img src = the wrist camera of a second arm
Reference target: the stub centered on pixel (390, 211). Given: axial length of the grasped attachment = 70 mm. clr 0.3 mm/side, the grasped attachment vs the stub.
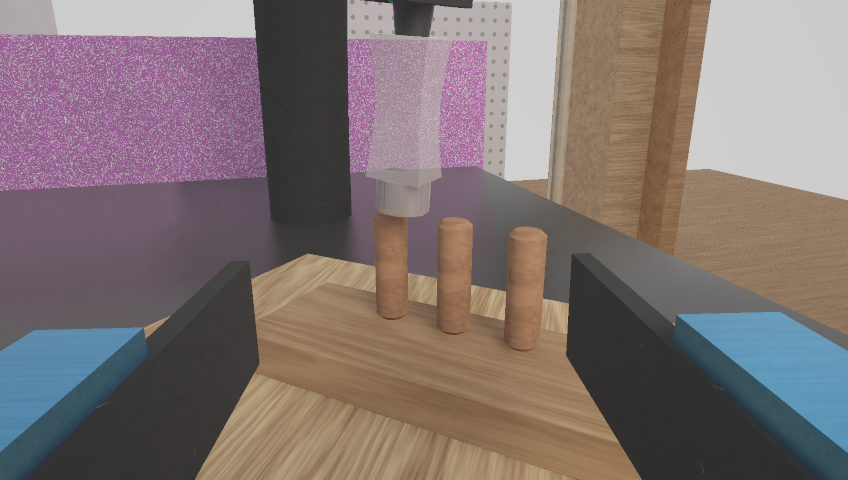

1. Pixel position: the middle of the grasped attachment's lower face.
(402, 209)
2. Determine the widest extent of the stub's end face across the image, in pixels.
24 px
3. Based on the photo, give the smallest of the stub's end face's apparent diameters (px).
6 px
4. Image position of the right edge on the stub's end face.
(402, 211)
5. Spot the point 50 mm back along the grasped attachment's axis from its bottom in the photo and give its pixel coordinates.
(411, 39)
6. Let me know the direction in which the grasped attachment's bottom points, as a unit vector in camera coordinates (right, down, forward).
[-0.07, 0.93, 0.37]
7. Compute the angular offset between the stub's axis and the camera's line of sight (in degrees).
75.4 degrees
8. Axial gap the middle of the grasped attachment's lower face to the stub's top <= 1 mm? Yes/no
no
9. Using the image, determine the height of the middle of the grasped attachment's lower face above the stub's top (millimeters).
4.2 mm
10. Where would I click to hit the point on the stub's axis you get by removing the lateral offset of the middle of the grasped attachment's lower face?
(390, 199)
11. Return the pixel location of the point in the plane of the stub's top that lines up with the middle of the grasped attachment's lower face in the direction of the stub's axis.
(402, 221)
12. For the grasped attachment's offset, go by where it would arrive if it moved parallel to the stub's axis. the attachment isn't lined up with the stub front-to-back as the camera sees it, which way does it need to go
back, away from the camera
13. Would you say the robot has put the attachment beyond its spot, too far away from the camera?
No
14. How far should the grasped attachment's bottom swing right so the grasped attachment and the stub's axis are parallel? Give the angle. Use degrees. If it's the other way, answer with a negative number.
3.7
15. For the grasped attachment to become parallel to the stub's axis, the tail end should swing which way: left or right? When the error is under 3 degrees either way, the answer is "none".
left
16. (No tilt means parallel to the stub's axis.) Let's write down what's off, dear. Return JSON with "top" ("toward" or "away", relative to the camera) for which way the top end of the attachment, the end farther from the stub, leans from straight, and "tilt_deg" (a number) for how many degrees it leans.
{"top": "toward", "tilt_deg": 4.1}
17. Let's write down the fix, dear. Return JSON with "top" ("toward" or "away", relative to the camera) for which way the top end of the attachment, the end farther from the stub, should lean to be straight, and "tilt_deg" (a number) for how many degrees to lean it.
{"top": "away", "tilt_deg": 4.1}
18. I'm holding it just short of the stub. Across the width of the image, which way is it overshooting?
To the right.
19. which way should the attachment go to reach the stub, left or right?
left
